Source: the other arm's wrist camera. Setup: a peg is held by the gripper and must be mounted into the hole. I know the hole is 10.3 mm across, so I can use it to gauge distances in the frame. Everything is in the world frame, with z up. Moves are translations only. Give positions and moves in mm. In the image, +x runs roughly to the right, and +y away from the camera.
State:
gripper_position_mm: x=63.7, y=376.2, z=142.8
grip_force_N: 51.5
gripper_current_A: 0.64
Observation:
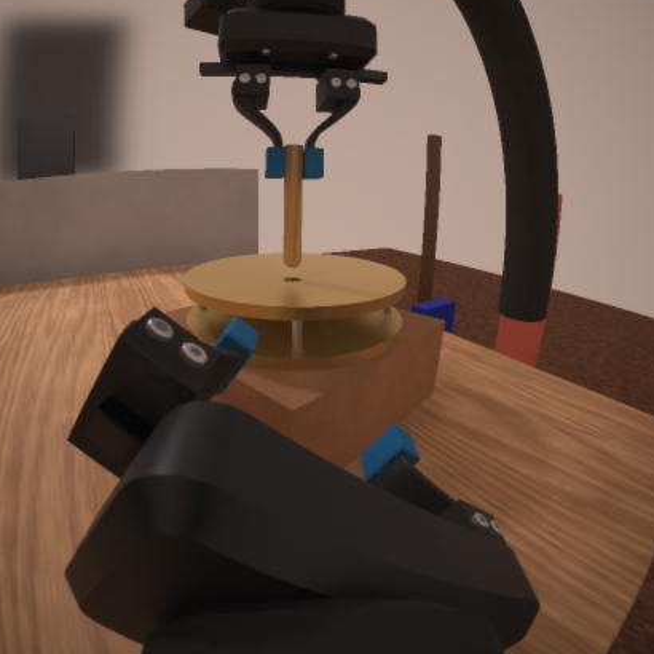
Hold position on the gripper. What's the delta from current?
x=0.0, y=0.0, z=0.0
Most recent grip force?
51.5 N
